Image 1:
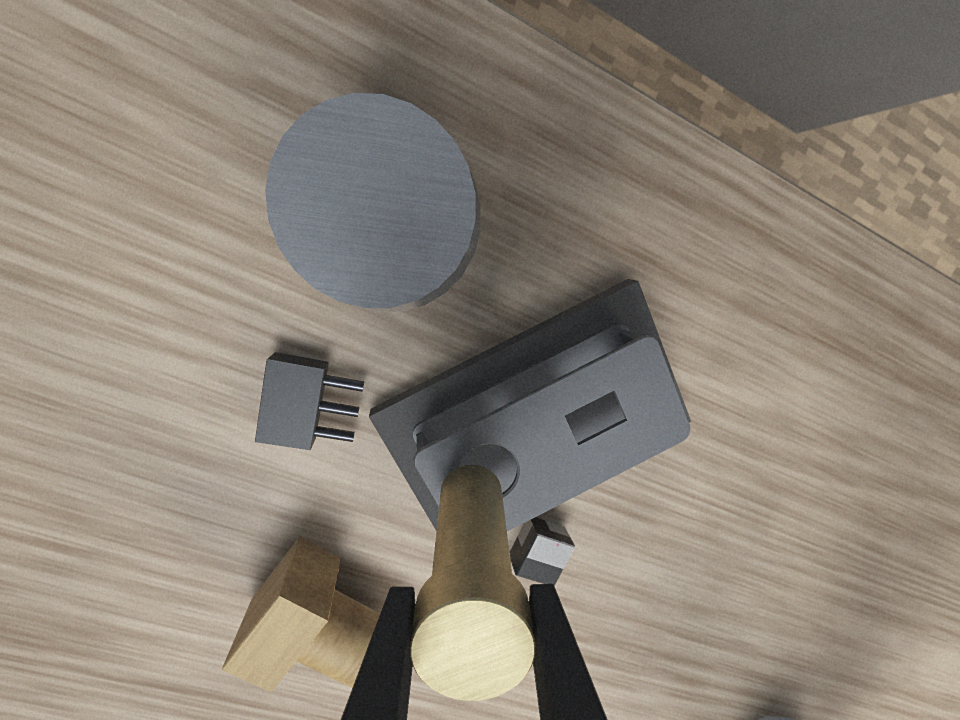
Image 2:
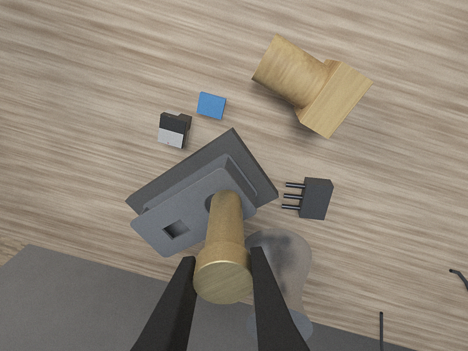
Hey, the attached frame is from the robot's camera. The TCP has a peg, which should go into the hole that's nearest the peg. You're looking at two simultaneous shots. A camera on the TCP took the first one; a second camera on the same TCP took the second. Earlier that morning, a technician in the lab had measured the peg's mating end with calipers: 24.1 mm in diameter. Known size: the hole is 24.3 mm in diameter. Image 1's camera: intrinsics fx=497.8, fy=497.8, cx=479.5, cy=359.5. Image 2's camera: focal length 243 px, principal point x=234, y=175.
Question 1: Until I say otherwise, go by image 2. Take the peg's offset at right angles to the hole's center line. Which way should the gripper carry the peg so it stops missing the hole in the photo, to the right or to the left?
It should carry it to the left.
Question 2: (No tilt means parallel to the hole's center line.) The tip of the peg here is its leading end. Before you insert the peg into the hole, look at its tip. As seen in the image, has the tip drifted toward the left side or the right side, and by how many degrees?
The left side, 6.0 degrees
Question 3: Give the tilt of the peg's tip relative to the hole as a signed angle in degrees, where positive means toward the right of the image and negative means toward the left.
-6.0°
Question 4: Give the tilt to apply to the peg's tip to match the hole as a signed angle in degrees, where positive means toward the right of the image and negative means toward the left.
+6.0°
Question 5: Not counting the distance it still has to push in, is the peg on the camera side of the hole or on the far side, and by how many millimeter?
On the camera side, 8.1 mm.
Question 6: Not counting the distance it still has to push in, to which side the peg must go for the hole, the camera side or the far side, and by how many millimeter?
To the far side, 8.1 mm.
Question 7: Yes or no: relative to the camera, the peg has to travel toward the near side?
No
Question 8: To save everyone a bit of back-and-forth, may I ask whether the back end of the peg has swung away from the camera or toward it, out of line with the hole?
Toward
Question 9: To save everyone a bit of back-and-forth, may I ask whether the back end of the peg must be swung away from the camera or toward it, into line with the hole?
Away
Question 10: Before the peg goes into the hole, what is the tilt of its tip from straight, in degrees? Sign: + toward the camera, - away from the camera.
-3.5°
